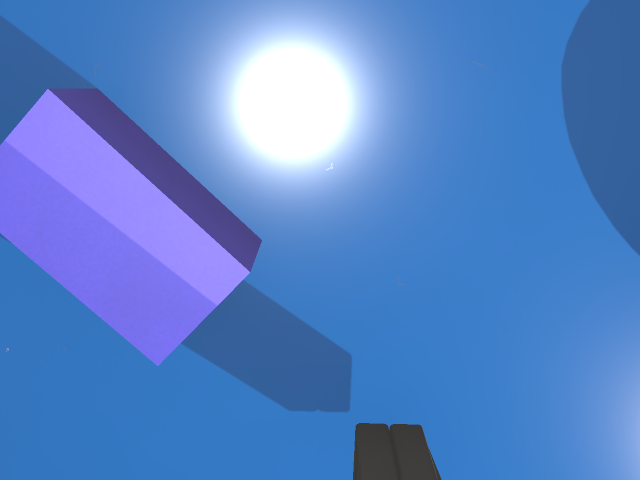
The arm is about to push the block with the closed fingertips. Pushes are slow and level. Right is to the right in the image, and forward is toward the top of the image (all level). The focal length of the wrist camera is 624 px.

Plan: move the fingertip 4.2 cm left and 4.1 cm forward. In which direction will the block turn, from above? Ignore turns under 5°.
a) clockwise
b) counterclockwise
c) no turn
c
